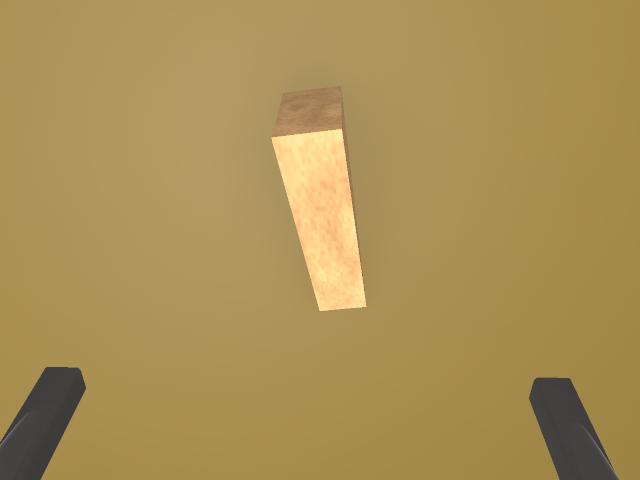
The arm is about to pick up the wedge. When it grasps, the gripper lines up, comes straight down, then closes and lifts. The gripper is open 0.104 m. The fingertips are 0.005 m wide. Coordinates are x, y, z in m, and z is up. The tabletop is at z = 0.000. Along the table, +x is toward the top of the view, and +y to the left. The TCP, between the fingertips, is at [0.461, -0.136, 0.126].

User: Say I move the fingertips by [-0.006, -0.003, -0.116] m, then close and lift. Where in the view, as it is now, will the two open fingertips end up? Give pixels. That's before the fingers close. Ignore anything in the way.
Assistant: [201, 183] and [452, 187]

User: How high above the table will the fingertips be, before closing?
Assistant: 0.010 m

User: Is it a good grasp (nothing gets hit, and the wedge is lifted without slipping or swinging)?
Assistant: Yes
